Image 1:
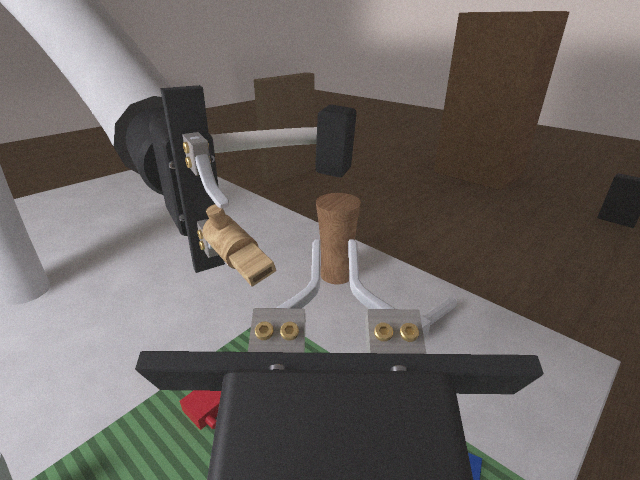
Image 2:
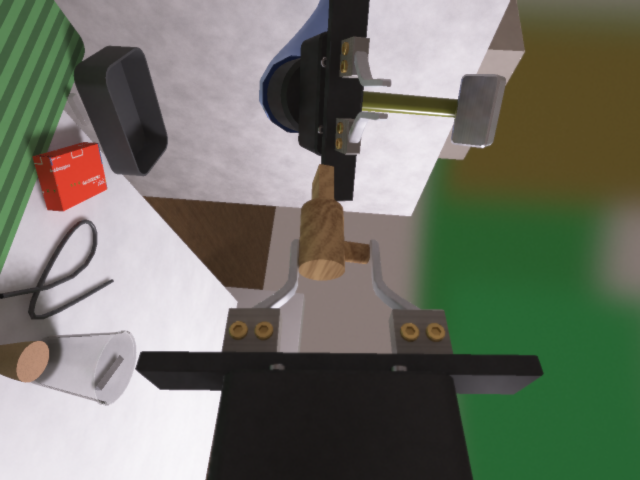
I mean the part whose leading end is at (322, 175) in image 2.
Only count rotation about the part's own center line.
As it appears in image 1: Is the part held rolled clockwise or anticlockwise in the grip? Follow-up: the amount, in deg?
14 deg anticlockwise

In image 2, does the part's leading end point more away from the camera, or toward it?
away

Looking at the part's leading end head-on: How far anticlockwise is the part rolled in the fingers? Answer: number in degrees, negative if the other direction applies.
14

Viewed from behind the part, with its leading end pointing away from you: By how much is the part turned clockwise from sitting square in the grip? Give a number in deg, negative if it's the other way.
14

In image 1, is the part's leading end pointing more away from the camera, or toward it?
toward
